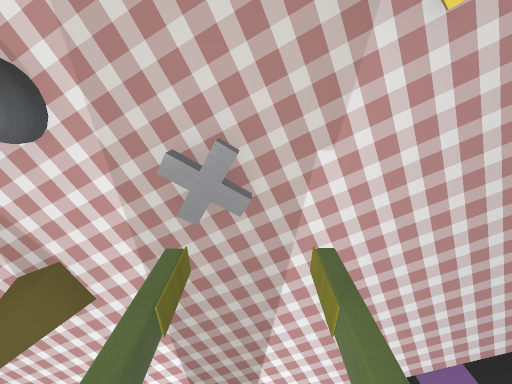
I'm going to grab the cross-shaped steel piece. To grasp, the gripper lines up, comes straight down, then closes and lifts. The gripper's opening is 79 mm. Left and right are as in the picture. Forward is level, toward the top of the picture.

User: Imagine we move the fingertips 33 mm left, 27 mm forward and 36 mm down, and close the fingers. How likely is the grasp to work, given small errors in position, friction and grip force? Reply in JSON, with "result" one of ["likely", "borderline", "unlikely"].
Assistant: {"result": "unlikely"}

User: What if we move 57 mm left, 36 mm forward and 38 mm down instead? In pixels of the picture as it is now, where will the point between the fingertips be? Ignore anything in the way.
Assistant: (175, 185)

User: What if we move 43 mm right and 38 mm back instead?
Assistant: (310, 300)
